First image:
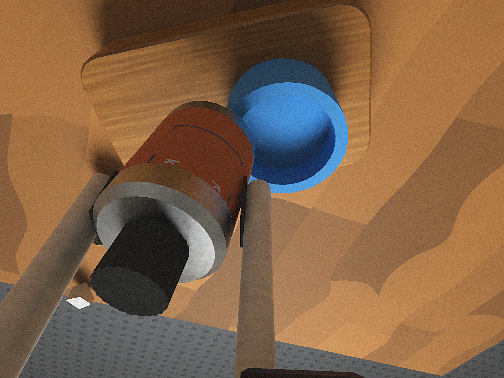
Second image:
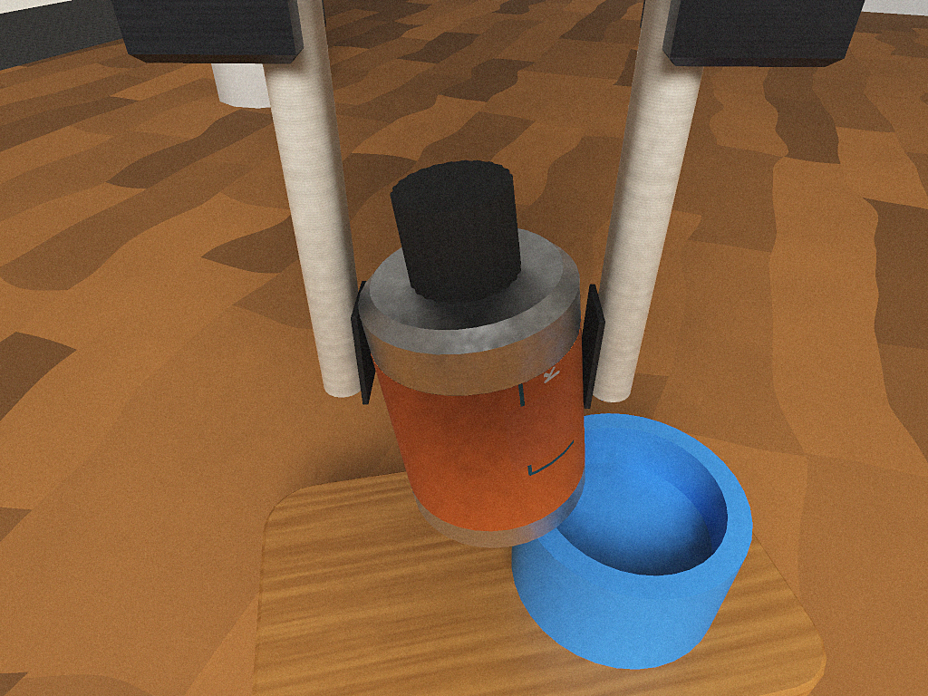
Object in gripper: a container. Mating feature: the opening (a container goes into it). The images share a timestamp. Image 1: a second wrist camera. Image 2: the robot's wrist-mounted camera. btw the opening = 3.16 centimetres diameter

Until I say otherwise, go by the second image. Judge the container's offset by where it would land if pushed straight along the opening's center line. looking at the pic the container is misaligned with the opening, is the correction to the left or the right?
to the right
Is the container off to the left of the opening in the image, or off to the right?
It's off to the left.
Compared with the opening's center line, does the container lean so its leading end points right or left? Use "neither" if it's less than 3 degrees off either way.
right
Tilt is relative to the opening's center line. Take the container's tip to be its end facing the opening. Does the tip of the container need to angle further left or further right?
Further left
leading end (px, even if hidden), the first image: [209, 144]
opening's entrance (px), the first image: [284, 144]
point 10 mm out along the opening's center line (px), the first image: [286, 161]
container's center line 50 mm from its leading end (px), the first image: [138, 275]
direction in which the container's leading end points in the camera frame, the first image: [0.17, -0.60, 0.78]
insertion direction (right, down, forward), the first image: [0.02, -0.61, 0.79]
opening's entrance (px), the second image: [632, 492]
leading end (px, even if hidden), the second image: [498, 479]
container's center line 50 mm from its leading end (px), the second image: [456, 215]
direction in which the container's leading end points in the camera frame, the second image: [0.14, 0.78, 0.61]
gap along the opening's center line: 2.0 mm
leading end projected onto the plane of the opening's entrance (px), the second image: [498, 487]
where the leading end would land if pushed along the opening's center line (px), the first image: [210, 140]
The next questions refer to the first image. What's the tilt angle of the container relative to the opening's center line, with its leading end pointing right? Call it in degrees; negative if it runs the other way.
9
